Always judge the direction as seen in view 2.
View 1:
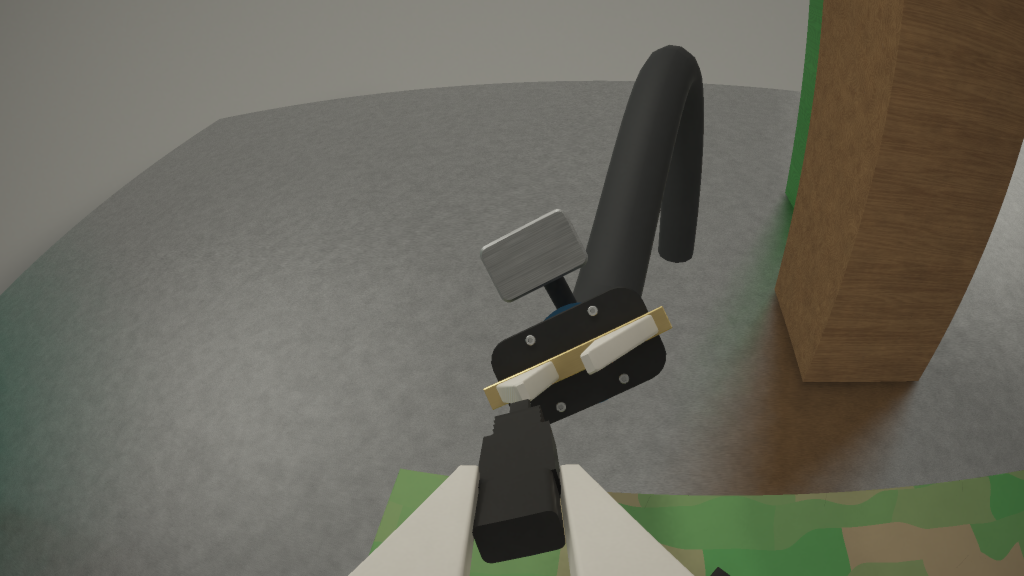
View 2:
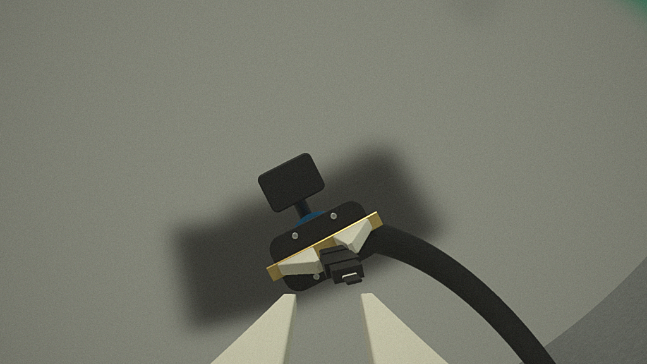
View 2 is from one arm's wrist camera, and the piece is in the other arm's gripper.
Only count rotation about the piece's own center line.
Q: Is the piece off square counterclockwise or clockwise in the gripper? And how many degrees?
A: clockwise, 15°
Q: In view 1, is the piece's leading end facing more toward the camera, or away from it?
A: away
